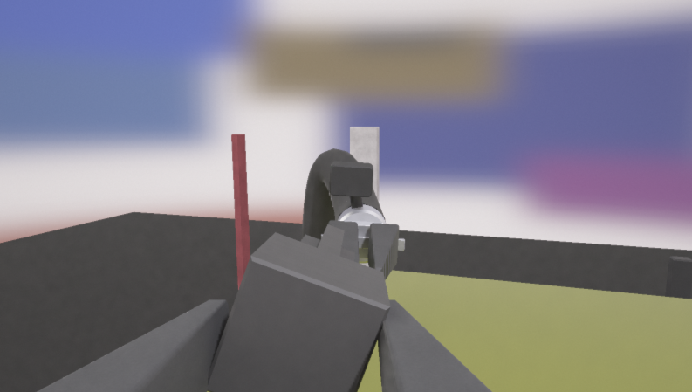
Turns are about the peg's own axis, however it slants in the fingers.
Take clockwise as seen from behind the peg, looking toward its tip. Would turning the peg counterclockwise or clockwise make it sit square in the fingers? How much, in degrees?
20° counterclockwise

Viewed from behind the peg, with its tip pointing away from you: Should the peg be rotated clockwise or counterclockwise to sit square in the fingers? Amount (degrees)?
20° counterclockwise
